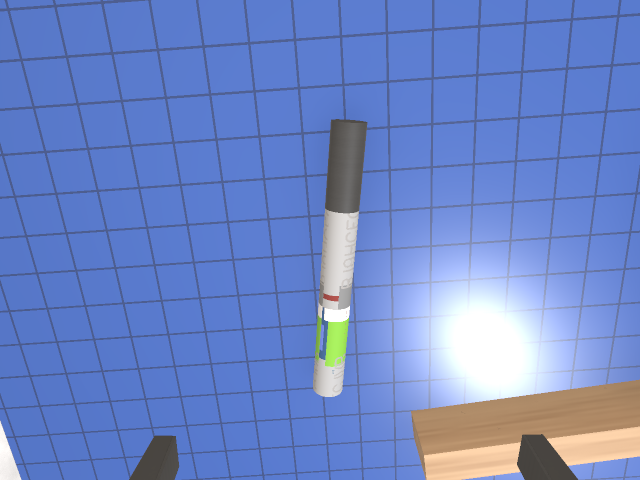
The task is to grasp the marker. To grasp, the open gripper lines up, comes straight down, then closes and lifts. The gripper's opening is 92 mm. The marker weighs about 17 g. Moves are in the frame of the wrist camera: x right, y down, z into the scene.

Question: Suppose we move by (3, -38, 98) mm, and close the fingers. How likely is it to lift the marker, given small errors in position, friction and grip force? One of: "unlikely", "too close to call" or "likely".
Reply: unlikely
